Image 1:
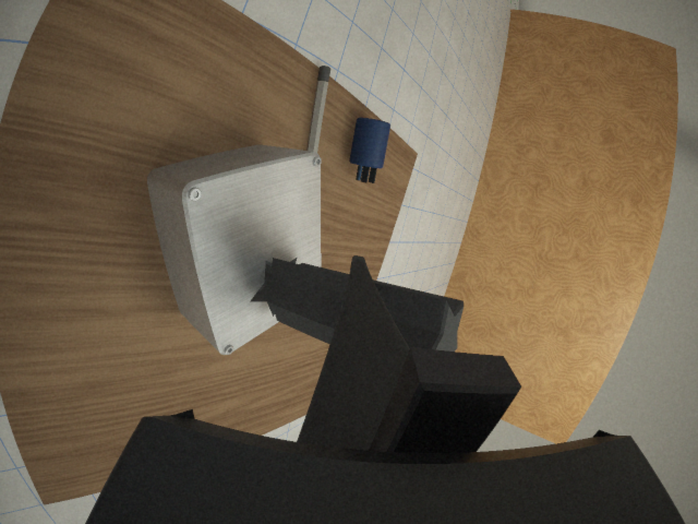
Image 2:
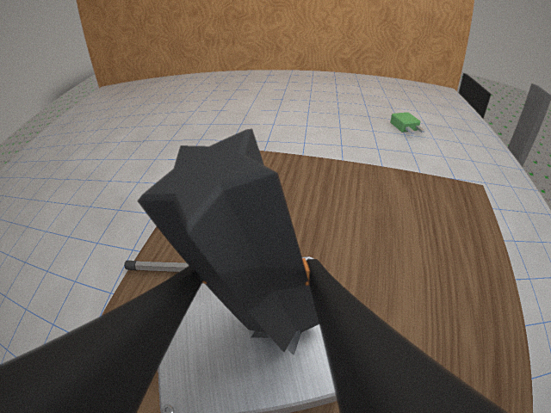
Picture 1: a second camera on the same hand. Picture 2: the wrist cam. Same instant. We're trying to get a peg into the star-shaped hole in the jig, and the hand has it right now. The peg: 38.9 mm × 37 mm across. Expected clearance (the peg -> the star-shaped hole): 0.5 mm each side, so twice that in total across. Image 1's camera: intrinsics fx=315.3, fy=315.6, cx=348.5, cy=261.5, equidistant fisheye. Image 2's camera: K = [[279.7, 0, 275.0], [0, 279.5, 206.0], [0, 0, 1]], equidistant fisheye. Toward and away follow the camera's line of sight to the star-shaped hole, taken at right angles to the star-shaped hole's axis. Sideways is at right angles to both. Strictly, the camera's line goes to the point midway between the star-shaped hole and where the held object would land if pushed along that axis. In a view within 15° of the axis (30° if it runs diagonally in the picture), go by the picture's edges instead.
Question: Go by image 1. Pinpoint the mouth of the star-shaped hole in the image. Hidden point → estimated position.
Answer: (277, 285)

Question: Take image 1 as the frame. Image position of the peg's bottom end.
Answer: (281, 287)

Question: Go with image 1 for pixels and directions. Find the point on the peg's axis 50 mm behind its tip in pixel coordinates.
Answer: (346, 309)

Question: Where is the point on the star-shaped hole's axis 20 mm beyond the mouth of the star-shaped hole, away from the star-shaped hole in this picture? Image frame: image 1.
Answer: (300, 299)

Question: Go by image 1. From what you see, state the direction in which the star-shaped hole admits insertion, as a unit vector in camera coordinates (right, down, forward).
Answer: [-0.79, -0.33, 0.52]

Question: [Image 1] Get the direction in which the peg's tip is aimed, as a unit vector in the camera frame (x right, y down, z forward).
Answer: [-0.78, -0.16, 0.61]

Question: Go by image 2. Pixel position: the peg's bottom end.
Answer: (283, 317)

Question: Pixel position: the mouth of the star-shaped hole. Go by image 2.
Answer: (285, 319)

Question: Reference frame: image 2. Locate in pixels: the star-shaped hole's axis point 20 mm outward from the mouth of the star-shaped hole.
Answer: (284, 304)

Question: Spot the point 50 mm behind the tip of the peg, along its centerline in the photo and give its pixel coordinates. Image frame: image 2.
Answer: (258, 273)

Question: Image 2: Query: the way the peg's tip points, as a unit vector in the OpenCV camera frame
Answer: [0.22, 0.67, 0.70]

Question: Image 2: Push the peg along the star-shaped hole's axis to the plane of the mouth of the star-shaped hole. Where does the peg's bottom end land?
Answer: (284, 319)

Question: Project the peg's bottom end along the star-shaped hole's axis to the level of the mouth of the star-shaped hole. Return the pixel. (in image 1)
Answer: (277, 285)

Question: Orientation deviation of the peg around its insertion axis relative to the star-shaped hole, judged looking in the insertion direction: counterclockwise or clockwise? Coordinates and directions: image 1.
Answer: clockwise

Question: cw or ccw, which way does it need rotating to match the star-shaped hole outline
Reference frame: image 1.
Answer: ccw

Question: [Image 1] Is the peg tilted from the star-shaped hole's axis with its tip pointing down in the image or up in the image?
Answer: Down

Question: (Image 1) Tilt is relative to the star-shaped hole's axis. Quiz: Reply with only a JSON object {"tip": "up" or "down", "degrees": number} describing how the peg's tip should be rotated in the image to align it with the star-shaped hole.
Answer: {"tip": "up", "degrees": 7}

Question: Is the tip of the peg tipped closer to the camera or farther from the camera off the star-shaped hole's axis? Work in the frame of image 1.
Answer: Farther

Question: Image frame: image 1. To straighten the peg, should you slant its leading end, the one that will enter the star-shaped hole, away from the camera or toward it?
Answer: toward

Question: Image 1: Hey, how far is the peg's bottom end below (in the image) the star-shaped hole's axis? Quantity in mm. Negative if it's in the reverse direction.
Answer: -0.4

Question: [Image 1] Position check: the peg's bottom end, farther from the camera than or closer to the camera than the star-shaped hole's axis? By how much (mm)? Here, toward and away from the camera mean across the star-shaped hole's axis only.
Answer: Closer, 0.3 mm
